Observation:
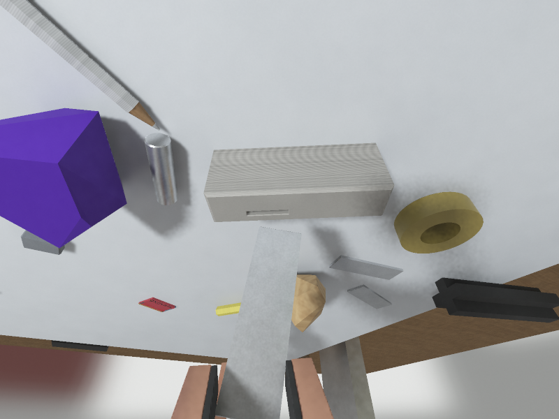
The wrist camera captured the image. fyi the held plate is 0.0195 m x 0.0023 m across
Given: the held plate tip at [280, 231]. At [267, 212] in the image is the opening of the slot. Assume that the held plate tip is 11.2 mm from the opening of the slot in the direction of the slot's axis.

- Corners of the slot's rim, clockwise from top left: [246, 211], [288, 210], [288, 214], [247, 215]
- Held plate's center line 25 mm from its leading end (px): [271, 282]
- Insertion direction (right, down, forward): [-0.02, -0.76, 0.65]
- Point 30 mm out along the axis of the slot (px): [266, 268]
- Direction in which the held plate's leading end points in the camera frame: [0.15, -0.78, 0.60]
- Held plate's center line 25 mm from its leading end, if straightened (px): [281, 282]
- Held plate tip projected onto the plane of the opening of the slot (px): [279, 212]
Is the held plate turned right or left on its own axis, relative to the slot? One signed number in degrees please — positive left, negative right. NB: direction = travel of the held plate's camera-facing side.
-6.6
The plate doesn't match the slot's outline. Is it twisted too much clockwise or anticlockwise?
clockwise
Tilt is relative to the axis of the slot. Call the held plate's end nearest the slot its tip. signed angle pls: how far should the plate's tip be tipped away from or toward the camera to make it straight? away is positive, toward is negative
+3.4°
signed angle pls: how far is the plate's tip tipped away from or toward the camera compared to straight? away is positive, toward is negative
-3.4°
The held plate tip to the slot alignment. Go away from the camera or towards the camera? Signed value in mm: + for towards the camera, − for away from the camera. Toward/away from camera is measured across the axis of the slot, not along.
-0.2
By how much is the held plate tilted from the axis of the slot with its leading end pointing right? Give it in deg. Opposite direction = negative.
9.8
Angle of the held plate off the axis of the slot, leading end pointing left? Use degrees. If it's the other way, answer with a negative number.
-9.8
